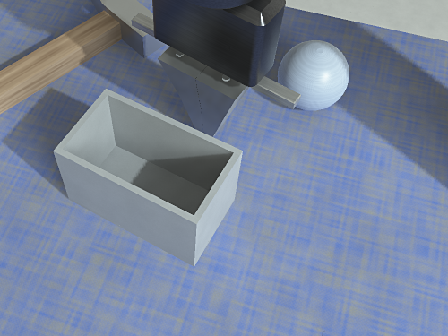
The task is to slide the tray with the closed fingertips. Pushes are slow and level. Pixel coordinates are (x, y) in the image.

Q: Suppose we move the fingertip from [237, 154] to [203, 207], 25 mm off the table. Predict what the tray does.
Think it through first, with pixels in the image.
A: In the image, it goes mostly down.
The center of mass is at [150, 180].
The push's line passes right of the center of mass.
Pushing down, right of the center of mass, turns it clockwise.
Answer: It slides, and turns clockwise by about 30° (seen from above).
